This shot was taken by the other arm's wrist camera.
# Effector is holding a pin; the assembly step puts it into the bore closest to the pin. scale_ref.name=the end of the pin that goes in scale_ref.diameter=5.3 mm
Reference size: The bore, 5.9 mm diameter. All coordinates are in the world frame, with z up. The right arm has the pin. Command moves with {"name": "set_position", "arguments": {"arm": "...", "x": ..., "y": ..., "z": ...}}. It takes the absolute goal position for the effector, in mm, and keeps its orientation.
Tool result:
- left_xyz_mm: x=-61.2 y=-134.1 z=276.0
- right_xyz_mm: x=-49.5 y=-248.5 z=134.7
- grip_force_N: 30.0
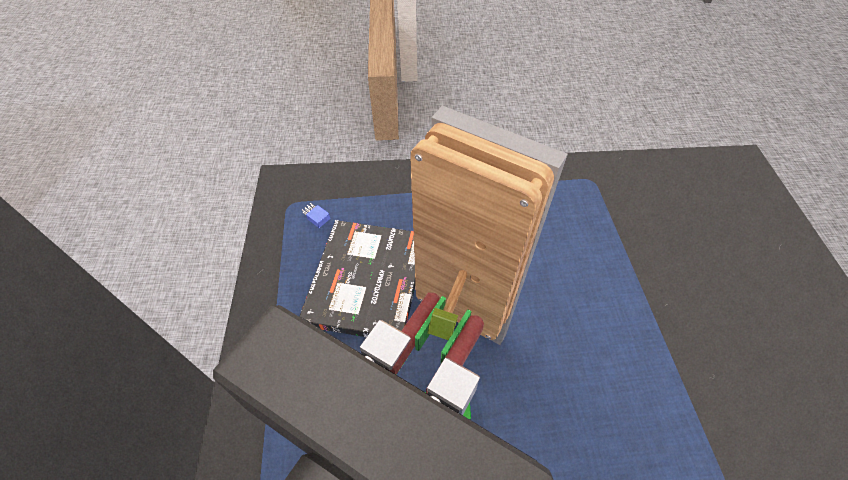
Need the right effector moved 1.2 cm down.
{"name": "set_position", "arguments": {"arm": "right", "x": -49.5, "y": -248.5, "z": 122.7}}
